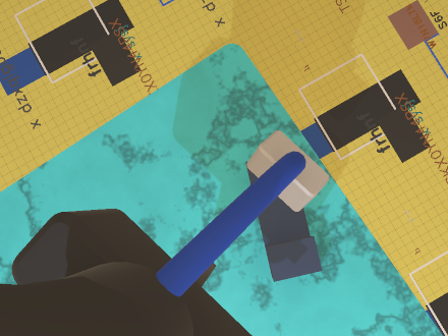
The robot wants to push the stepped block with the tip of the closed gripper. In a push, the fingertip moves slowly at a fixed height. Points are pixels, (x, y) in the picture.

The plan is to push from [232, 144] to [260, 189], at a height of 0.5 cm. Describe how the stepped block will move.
It slides along with almost no turn.
